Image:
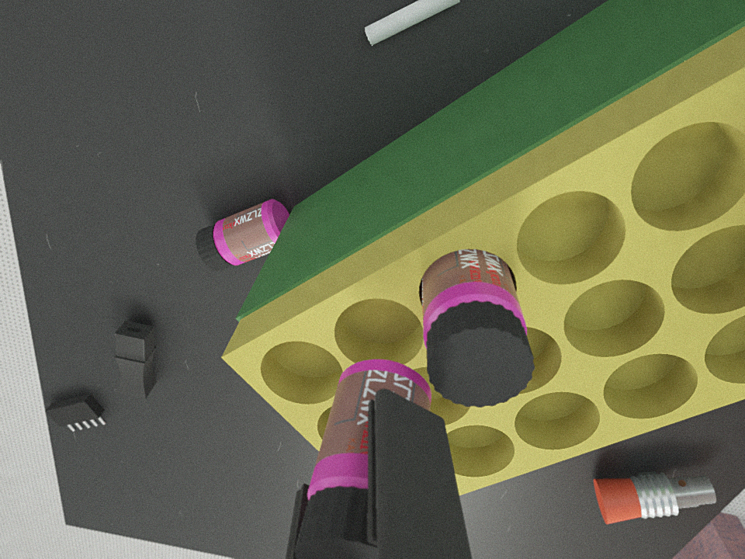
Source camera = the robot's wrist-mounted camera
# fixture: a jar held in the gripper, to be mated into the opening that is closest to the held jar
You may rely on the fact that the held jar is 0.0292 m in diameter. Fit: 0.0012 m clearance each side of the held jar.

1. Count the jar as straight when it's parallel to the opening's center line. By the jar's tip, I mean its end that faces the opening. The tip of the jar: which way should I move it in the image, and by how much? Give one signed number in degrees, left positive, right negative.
5°
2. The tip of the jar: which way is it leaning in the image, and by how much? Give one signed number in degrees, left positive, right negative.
-5°
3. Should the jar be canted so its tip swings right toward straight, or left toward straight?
Left
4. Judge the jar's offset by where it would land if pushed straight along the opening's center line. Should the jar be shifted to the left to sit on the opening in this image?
Yes
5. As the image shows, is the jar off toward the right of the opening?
Yes
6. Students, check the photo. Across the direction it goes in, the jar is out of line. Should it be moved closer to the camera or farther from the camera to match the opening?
Closer
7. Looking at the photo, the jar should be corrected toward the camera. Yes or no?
Yes
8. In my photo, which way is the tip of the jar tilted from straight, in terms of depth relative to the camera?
Toward the camera
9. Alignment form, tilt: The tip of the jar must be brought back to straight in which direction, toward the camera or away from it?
The tip must be brought back 9° away from the camera.
